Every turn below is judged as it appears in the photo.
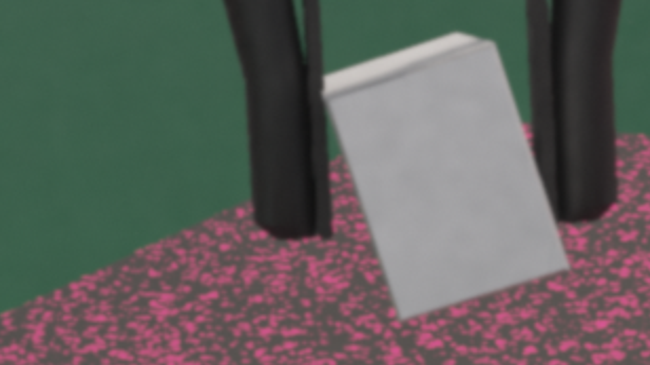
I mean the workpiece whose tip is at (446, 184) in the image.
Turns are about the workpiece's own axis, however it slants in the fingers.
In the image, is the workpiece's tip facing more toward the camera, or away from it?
Toward
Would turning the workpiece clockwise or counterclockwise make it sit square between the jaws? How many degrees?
Clockwise, 15 deg
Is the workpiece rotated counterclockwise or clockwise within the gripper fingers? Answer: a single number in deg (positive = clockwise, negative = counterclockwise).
-15
